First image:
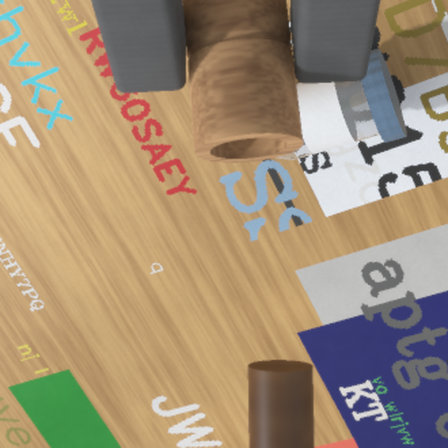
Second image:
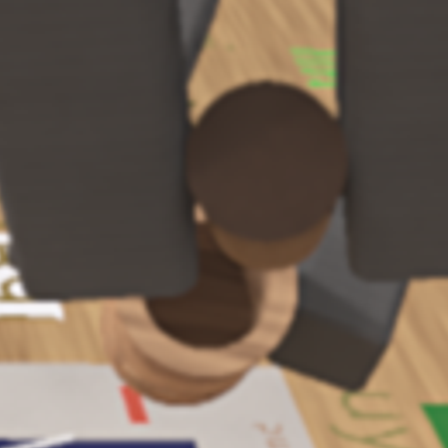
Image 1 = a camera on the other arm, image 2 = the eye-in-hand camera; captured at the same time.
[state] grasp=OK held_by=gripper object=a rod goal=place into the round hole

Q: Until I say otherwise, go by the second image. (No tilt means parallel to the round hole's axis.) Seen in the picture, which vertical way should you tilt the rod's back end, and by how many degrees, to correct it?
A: Up, 8°
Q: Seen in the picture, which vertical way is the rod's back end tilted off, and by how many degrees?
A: Down, 8°
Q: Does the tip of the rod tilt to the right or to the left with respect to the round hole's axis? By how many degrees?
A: right, 8°
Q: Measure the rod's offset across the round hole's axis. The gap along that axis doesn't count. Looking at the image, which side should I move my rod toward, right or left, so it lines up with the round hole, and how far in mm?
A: Left, 1 mm
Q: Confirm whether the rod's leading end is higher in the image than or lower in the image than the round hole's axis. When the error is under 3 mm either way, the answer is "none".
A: none
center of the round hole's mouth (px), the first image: [249, 148]
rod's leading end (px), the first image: [280, 365]
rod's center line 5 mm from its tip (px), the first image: [281, 406]
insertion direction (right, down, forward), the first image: [-0.08, -0.95, 0.29]
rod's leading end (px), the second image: [269, 211]
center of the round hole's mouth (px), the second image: [206, 285]
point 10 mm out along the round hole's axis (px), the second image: [219, 262]
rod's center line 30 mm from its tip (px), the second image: [267, 172]
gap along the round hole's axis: 29 mm
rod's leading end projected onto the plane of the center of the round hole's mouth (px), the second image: [222, 283]
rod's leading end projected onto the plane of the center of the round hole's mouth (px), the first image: [257, 146]
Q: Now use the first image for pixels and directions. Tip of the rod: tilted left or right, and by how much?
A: Right by 5°
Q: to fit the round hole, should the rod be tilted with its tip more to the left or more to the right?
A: left
